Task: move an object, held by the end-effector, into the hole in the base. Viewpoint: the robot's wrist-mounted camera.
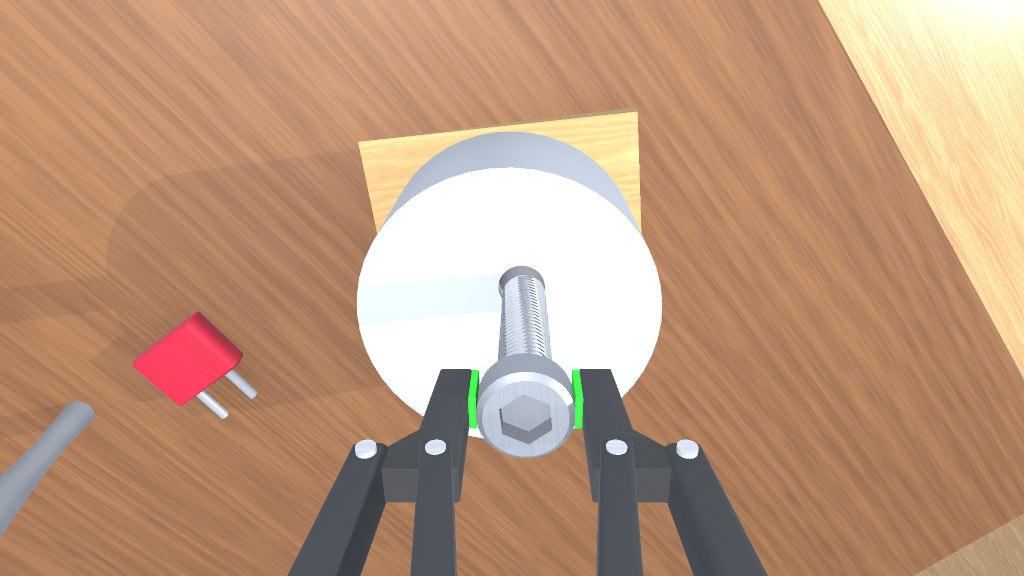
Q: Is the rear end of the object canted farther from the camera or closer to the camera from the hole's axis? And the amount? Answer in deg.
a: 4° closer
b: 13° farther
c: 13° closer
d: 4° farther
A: a
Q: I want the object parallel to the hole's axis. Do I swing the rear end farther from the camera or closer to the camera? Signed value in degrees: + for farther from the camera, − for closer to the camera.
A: 4
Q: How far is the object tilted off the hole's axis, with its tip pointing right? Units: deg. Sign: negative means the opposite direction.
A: 0
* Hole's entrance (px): (521, 287)
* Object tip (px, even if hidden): (523, 293)
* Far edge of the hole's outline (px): (521, 308)
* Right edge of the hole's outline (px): (544, 287)
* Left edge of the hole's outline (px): (498, 287)
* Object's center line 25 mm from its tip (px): (524, 321)
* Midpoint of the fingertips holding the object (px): (525, 383)
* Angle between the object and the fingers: 3°
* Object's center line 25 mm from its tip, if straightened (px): (523, 326)
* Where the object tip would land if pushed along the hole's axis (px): (523, 289)
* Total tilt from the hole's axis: 4°
